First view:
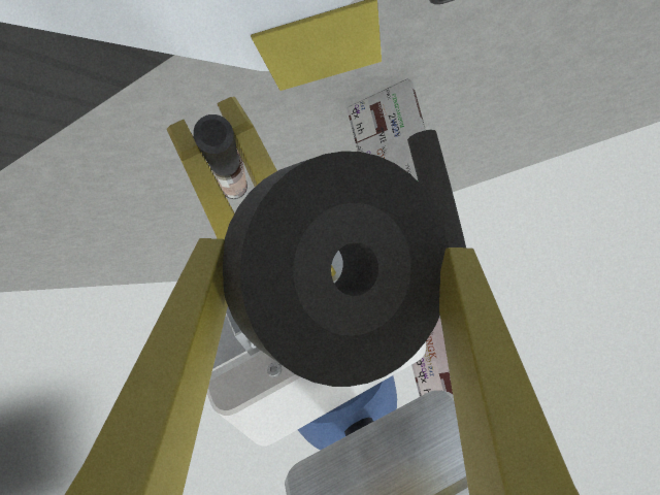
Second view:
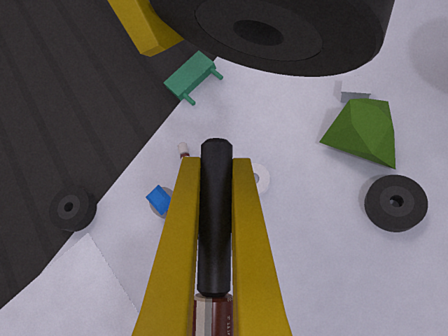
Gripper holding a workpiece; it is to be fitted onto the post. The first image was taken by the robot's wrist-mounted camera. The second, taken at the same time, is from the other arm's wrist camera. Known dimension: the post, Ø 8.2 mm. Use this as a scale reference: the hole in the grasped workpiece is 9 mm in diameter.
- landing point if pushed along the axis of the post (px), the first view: [315, 262]
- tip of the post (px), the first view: [212, 132]
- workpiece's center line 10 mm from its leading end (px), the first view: [345, 268]
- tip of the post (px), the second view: [216, 140]
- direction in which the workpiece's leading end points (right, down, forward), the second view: [-0.27, 0.96, -0.02]
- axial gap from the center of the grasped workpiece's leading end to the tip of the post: 10 mm
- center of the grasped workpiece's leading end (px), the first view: [321, 264]
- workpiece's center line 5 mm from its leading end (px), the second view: [265, 5]
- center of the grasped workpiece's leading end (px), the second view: [257, 33]
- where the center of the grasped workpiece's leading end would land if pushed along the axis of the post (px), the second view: [257, 92]

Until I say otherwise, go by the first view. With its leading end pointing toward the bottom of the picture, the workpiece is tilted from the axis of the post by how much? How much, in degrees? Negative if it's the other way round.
-1

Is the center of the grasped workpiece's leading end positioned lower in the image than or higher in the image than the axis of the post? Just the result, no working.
lower

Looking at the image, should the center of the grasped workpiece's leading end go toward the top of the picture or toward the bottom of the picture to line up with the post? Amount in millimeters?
27 mm up
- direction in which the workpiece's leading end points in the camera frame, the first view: [-0.42, -0.03, 0.91]
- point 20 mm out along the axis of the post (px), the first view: [202, 106]
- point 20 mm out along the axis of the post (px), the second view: [218, 68]

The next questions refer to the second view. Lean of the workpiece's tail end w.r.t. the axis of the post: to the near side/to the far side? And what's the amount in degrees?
8 degrees to the near side
